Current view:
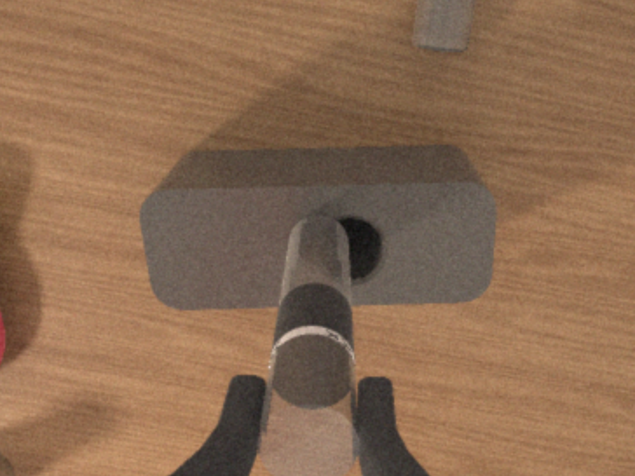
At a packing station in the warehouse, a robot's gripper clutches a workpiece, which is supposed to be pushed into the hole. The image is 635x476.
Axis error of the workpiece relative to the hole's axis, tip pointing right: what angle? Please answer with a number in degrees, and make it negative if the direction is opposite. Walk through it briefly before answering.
Tip at (318, 243)
50 mm back along its center line: (315, 309)
If it were straight, that would be at (312, 309)
The difference has a component of 3.3 px right
At about 4.06 px/mm, that's 3.3 / 4.06 = 0.8 mm
Its rear end leans asin(0.8 / 50) = 1° that way, so its tip points left
Final answer: -1
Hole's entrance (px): (350, 251)
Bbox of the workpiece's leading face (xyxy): [292, 217, 345, 268]
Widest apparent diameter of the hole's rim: 65 px
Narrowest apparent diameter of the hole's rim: 61 px
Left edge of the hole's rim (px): (318, 249)
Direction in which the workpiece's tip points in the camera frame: [-0.04, -0.49, 0.87]
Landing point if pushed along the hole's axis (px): (318, 242)
